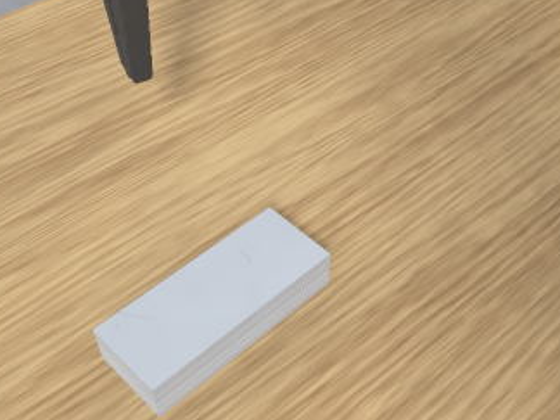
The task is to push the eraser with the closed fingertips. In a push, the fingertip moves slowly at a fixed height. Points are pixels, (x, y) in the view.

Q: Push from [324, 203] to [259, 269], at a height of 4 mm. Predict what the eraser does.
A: It slides along with almost no turn.
